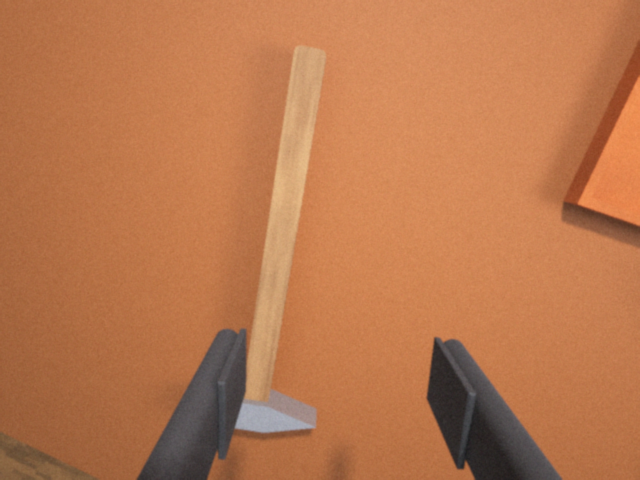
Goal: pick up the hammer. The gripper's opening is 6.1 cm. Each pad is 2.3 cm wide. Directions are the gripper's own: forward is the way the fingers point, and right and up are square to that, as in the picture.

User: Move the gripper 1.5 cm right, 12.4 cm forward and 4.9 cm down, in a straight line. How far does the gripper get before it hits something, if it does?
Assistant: All the way

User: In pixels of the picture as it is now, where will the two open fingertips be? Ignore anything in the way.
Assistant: (301, 329) and (391, 333)
